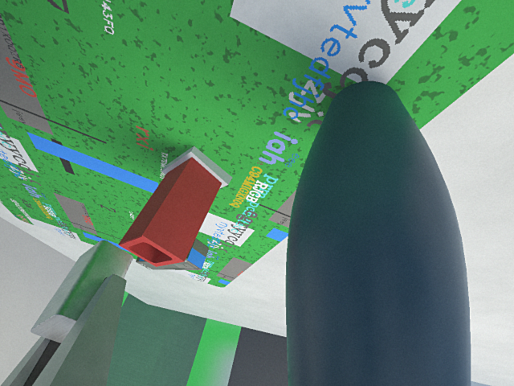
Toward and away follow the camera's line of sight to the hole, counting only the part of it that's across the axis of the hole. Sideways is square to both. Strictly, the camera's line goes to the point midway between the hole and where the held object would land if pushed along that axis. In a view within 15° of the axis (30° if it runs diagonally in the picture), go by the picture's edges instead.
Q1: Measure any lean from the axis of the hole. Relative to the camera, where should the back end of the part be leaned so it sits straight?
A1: Away from the camera

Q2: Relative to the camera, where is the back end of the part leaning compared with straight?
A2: Toward the camera

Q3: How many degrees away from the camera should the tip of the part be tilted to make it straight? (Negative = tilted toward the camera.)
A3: -19°

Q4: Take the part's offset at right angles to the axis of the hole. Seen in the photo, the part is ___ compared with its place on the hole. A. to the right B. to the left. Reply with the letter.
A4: B

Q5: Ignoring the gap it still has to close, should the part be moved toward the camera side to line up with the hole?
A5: No

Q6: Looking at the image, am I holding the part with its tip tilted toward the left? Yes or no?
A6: Yes

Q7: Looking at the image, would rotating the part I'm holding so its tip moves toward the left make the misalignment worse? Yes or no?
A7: Yes

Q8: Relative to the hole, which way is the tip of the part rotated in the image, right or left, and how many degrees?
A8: Left, 6 degrees
